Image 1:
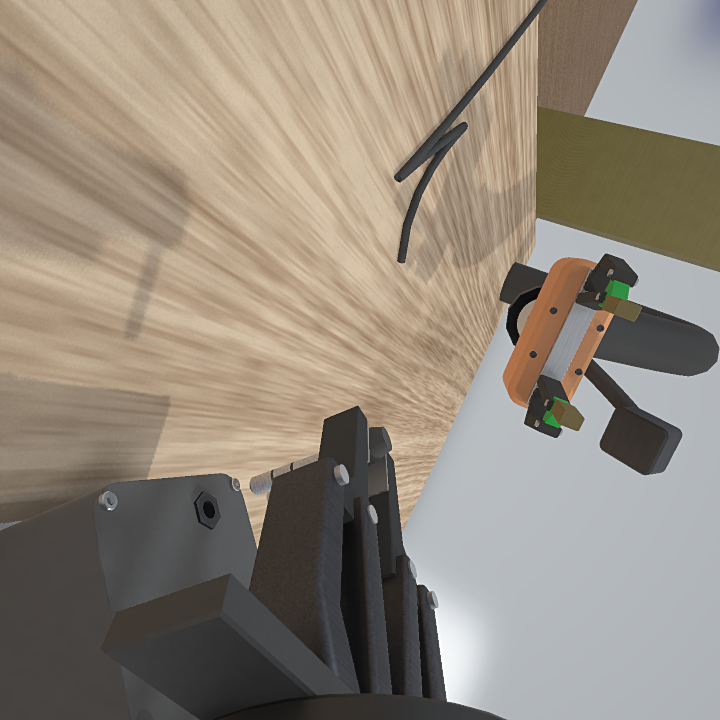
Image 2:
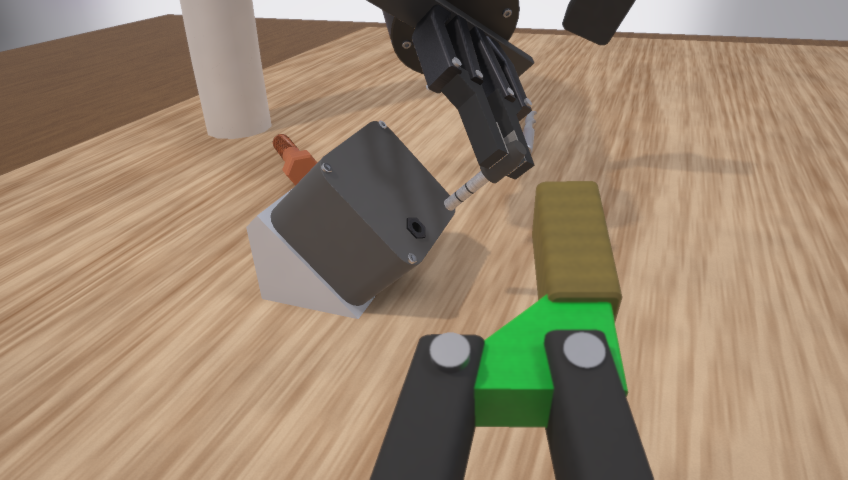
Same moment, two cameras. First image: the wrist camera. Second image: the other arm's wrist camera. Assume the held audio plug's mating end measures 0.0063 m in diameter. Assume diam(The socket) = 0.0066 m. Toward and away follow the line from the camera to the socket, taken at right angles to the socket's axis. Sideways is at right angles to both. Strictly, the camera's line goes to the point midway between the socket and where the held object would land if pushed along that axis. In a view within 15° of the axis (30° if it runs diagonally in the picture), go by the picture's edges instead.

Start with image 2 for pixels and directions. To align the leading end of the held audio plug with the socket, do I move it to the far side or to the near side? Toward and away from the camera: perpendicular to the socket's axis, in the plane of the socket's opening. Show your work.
Image 2: tip at (447, 206), socket at (416, 227)
Image 1: tip at (252, 486), socket at (208, 509)
Let g be the gap along the axis, d the offset away from image 2's camera, and s the offset downward in image 2
s ≈ 1.2 mm
In image 2 it looks 18.7 mm out along the axis: 0.82 g + 0.57 d = 18.7
In image 1 it looks 15.7 mm out along the axis: 0.82 g - 0.55 d + 0.14 s = 15.7
Solving: g = 20.8 mm, d = 2.8 mm
So: Near side
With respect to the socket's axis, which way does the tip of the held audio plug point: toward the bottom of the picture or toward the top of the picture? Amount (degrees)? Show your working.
Tip at (447, 206)
50 mm back along its center line: (519, 147)
If it were straight, that would be at (521, 148)
The difference has a component of 1.7 px toward the top of the picture
At about 2.2 px/mm, that's 1.7 / 2.2 = 0.8 mm
Its tail end leans asin(0.8 / 50) = 1° that way, so its tip points toward the bottom of the picture
So: Down, 1 degree
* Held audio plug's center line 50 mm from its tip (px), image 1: (386, 438)
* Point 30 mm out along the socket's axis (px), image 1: (280, 482)
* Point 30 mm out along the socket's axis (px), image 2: (456, 196)
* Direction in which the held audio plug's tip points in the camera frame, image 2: [-0.64, 0.49, 0.59]
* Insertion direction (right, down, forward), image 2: [-0.66, 0.49, 0.57]
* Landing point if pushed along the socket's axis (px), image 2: (420, 227)
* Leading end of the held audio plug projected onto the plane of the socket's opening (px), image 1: (203, 506)
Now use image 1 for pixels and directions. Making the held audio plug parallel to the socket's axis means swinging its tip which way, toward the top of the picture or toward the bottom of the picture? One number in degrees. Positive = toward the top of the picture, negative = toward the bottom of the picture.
-1
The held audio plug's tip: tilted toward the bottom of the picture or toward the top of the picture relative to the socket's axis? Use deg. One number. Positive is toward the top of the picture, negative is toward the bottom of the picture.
+1
